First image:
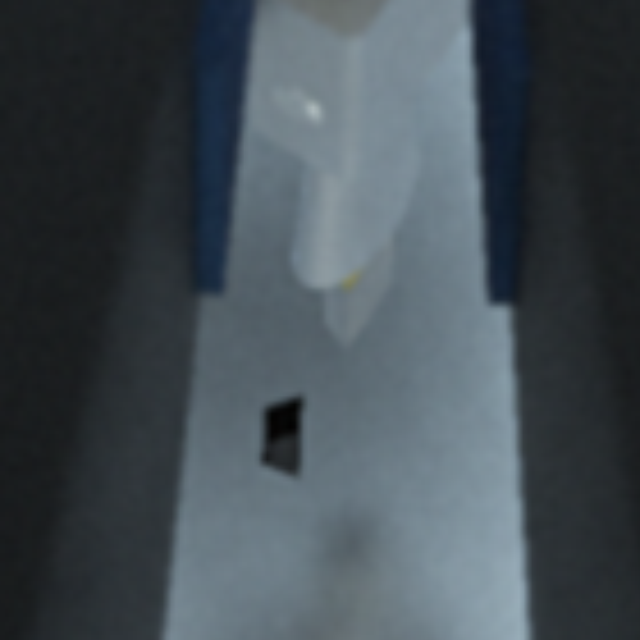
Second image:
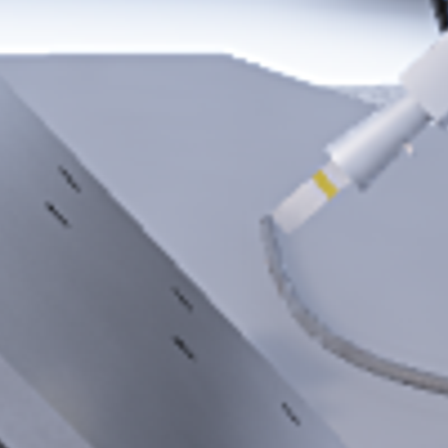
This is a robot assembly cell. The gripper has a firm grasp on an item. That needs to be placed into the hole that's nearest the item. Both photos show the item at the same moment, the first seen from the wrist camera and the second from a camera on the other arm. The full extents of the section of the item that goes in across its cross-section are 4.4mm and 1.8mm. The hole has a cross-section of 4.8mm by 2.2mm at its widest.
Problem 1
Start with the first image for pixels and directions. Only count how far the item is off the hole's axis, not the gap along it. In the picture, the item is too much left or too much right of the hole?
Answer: Too much right

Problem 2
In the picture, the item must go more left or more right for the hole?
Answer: More left

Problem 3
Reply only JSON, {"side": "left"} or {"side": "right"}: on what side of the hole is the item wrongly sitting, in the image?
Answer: {"side": "right"}

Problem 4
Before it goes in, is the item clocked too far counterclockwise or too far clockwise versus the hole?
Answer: clockwise

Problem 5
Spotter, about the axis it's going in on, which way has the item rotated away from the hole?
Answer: Clockwise

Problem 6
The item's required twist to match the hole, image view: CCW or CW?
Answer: CCW
